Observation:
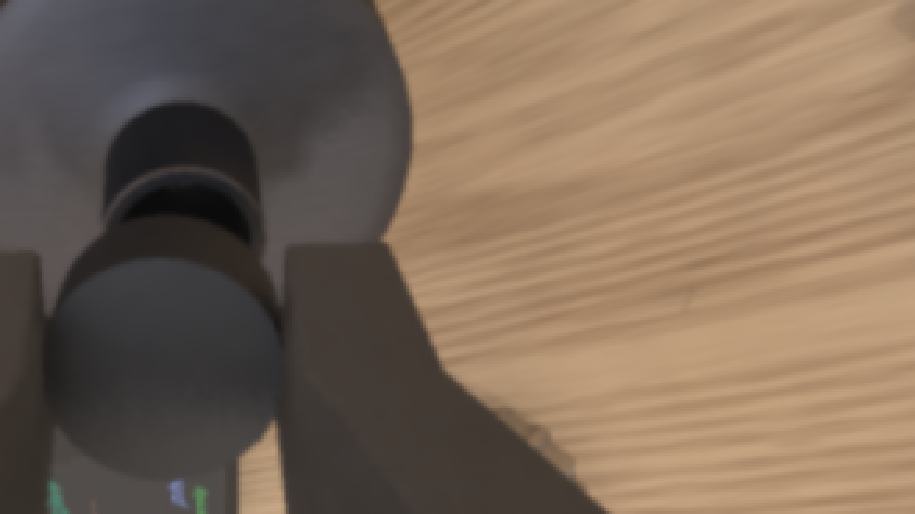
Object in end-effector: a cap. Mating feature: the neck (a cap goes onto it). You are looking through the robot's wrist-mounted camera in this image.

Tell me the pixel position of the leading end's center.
[167, 322]
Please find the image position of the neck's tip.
[183, 244]
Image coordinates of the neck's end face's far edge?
[185, 314]
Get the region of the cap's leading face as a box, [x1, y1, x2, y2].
[56, 214, 281, 422]
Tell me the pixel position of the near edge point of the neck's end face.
[181, 168]
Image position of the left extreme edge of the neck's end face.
[100, 247]
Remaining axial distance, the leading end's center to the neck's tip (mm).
12 mm
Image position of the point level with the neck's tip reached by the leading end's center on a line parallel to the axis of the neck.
[166, 263]
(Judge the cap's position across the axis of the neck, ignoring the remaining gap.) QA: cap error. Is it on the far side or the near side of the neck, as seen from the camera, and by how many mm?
Far side, 2 mm
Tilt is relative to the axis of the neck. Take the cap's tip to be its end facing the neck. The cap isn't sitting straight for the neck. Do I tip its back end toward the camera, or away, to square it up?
Away
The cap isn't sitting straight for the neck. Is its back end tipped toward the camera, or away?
Toward
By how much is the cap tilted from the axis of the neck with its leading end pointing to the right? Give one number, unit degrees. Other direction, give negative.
+3
